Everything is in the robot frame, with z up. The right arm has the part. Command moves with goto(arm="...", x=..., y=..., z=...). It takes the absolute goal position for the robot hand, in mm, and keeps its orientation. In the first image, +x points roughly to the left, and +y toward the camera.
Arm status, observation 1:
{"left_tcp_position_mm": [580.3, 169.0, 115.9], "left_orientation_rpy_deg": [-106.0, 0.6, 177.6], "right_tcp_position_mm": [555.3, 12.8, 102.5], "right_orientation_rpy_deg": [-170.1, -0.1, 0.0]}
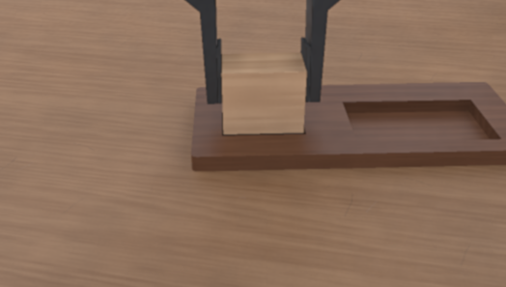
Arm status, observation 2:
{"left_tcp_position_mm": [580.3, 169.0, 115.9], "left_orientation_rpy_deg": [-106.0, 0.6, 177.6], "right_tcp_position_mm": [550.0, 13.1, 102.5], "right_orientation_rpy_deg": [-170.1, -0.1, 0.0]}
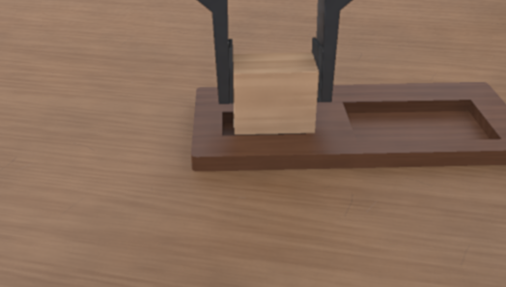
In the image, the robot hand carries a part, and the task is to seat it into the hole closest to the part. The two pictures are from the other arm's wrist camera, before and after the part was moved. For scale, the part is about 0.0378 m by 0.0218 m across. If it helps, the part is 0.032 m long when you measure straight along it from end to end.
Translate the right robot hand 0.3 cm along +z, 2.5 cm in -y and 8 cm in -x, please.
goto(arm="right", x=470.0, y=-11.9, z=105.5)

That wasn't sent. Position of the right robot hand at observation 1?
[555.3, 12.8, 102.5]
